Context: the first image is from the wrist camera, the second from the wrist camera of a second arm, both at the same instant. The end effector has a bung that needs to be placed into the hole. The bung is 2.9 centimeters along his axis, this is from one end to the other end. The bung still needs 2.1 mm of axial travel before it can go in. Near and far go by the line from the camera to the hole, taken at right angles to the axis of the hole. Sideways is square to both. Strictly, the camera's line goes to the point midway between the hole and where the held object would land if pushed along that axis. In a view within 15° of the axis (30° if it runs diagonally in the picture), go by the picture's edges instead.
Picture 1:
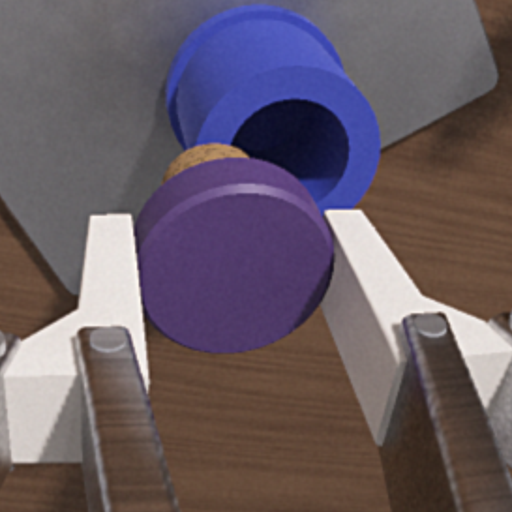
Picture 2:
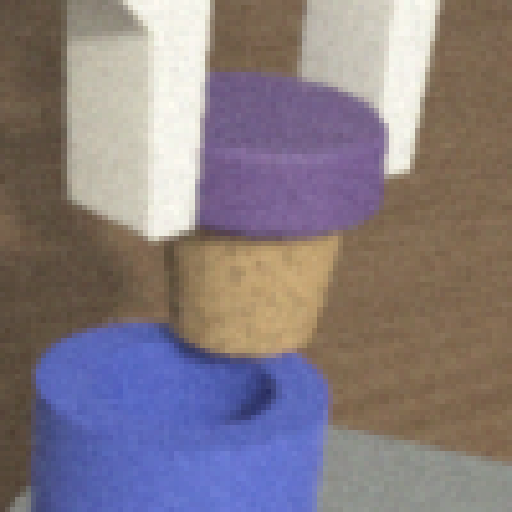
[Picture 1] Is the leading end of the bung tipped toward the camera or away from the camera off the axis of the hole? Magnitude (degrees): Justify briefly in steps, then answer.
Leading end at (210, 189)
20 mm back along its center line: (227, 246)
If it were straight, that would be at (227, 246)
The difference has a component of 0.0 px toward the camera
At about 4.98 px/mm, that's 0.0 / 4.98 = 0.0 mm
Its back end leans asin(0.0 / 20) = 0° that way
Final answer: 0 degrees

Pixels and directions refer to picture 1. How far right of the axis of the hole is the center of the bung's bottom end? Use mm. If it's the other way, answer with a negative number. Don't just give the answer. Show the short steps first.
Leading end at (210, 189), hole at (289, 157)
Gap along the axis ≈ 2.1 mm
Pushed straight in, it lands at (209, 184)
Its miss has a component of 84.4 px left
Scale that way ≈ 5.24 px/mm
Offset = 84.4 / 5.24 = 16.1 mm
Final answer: -16.1

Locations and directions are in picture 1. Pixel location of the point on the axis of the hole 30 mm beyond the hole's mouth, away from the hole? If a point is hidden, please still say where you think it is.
(331, 240)

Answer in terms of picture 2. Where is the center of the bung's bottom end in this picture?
(241, 325)

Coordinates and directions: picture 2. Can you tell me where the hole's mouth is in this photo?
(183, 382)

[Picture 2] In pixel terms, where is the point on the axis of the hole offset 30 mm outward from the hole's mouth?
(202, 156)

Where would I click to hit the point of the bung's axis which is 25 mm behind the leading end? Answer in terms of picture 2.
(259, 144)

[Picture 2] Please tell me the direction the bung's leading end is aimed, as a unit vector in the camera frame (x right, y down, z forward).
[-0.10, 0.88, 0.46]

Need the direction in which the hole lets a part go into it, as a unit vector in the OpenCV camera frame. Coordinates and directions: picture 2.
[-0.10, 0.88, 0.46]

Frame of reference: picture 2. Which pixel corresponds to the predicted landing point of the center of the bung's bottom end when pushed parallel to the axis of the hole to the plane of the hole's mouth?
(240, 339)
